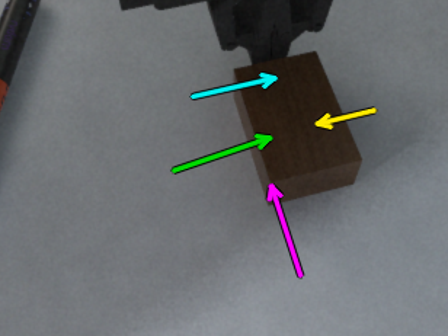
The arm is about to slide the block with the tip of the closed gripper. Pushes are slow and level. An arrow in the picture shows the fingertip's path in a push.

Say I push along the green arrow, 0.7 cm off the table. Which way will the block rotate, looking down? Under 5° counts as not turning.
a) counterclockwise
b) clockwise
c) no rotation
c
